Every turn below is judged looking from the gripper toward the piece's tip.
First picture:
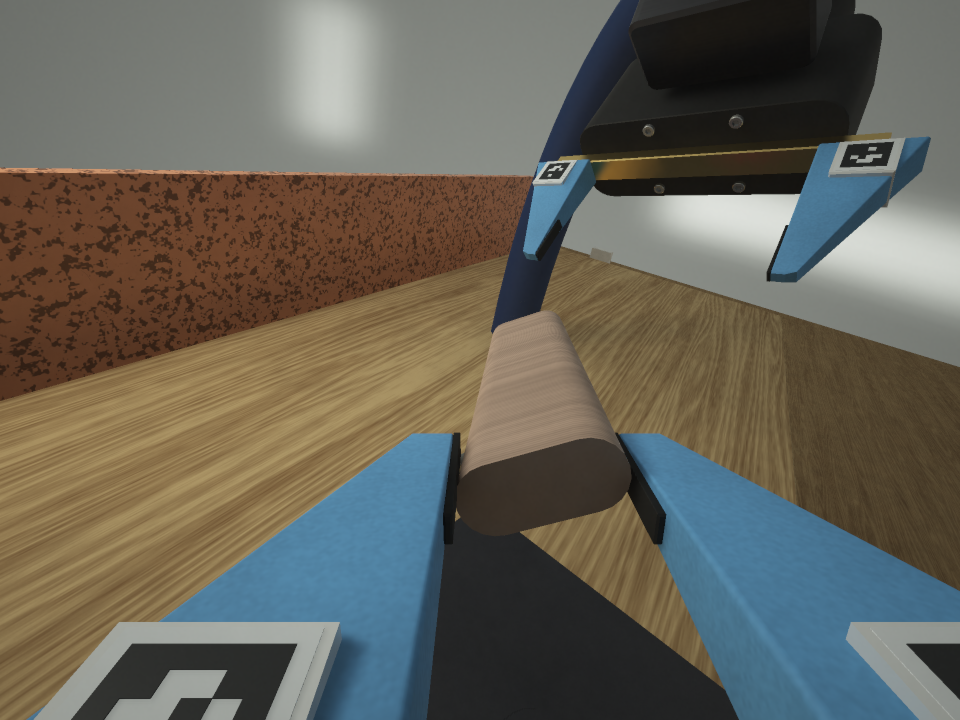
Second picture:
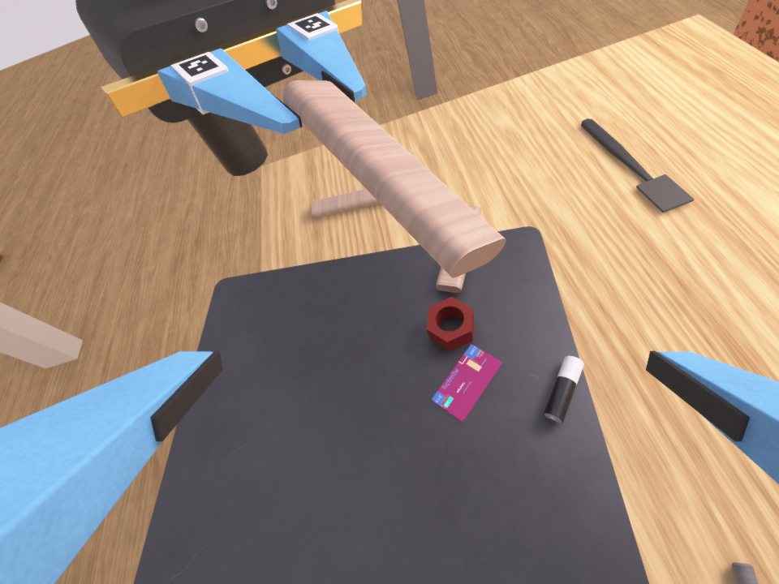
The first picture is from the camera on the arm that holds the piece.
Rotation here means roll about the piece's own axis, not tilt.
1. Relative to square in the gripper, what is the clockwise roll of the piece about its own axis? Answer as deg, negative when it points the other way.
-19
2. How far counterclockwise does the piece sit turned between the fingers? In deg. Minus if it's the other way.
19
